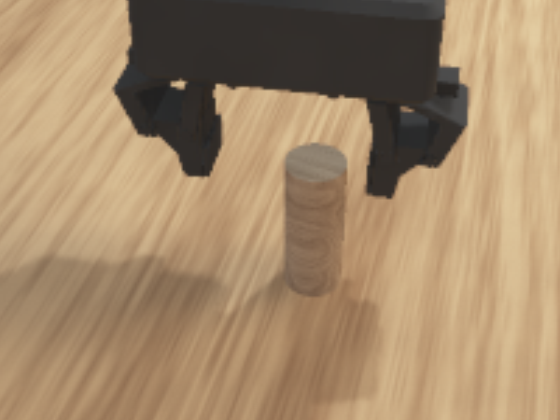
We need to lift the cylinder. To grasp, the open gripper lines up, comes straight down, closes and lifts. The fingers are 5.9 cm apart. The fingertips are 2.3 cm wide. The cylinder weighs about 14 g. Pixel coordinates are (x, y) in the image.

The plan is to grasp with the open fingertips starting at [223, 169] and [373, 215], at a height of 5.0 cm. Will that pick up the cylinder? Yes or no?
Yes
